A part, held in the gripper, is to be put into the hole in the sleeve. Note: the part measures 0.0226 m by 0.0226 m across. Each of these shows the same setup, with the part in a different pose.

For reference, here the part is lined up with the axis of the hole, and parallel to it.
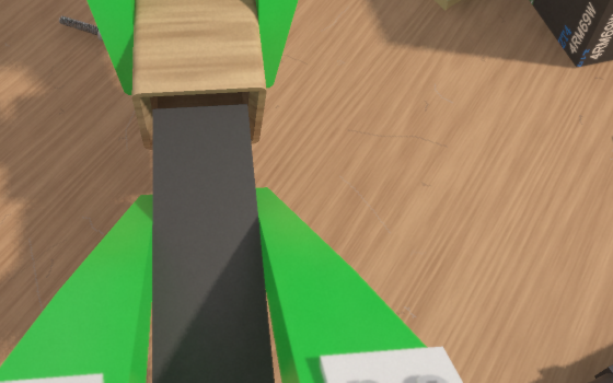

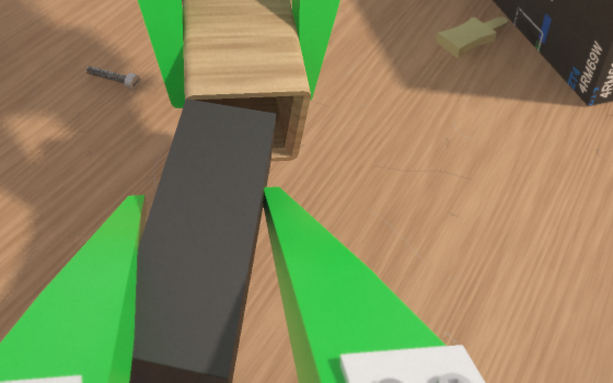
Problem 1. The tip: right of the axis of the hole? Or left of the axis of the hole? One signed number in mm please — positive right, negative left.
-4.1

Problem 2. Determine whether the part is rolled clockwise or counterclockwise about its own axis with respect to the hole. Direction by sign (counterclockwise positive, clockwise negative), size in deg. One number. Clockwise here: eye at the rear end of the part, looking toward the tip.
+1.5

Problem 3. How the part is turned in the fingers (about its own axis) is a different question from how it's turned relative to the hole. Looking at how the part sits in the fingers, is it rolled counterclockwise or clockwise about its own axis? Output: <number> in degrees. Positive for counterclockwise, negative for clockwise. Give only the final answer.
0.0
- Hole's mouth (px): [245, 130]

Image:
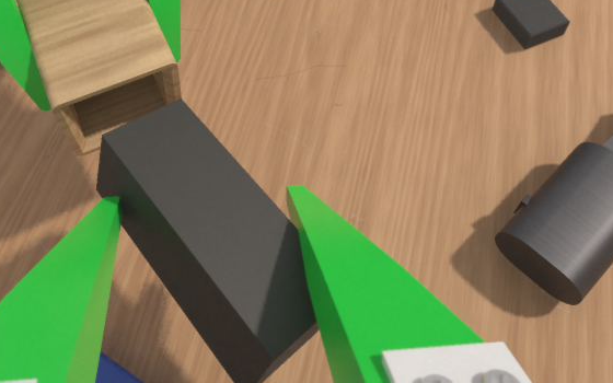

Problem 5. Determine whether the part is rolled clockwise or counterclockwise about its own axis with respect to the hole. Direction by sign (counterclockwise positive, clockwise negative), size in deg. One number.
-17.6

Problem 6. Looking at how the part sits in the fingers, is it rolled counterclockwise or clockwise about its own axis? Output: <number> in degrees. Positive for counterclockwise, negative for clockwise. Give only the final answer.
-14.9
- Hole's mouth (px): [124, 112]

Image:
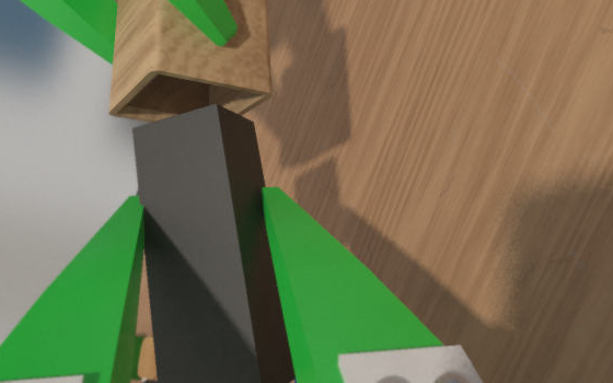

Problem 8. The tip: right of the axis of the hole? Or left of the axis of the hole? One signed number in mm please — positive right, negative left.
+2.0

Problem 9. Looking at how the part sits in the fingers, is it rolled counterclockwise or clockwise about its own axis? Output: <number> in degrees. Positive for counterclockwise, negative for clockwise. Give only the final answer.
+26.5
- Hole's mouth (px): [187, 105]

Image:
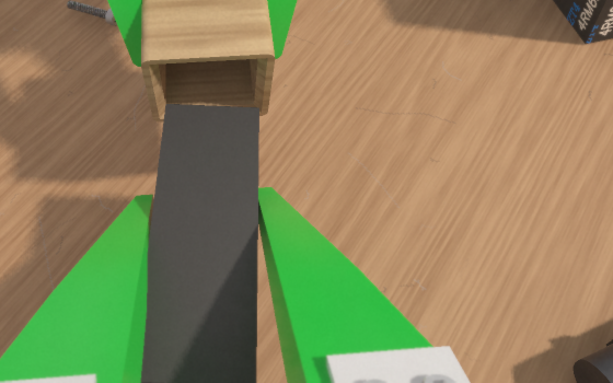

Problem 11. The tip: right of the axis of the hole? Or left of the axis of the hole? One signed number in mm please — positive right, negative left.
+0.2

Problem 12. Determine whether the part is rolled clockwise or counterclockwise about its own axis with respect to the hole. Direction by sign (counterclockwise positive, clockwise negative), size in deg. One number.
-0.7

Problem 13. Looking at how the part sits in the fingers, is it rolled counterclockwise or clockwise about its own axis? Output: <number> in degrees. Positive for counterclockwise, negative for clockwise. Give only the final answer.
-0.2
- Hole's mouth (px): [209, 90]

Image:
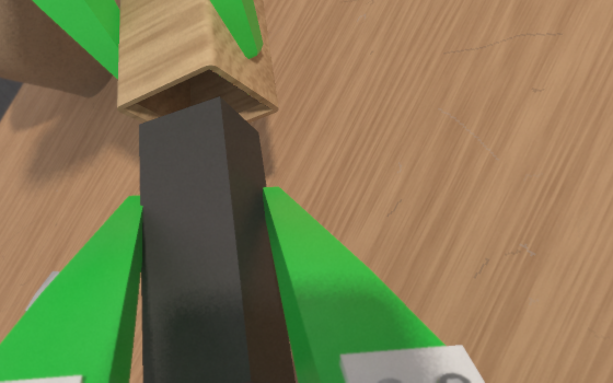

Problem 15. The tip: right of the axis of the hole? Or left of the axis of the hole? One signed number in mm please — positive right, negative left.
-0.1

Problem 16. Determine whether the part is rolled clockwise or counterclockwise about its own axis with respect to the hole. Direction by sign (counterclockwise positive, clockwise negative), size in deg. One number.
-9.4

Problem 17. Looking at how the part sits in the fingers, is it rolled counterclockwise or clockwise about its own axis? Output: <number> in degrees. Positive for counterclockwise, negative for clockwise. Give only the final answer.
+27.3
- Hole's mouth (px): [199, 109]

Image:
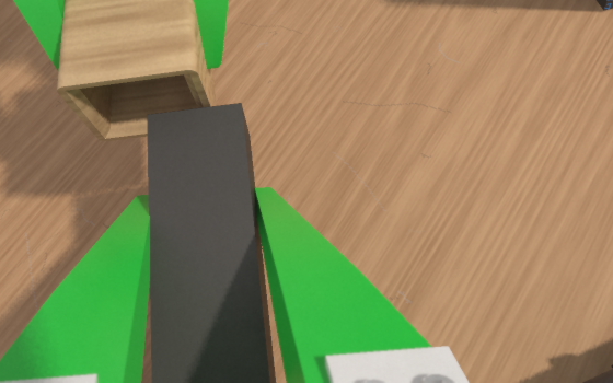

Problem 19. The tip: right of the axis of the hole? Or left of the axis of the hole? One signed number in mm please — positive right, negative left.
+14.2

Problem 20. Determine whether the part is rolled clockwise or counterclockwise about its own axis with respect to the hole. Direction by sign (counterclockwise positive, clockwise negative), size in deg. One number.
-0.9

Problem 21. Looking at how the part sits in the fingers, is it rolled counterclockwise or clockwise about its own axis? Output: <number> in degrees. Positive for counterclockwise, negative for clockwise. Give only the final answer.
+8.2
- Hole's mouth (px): [143, 109]
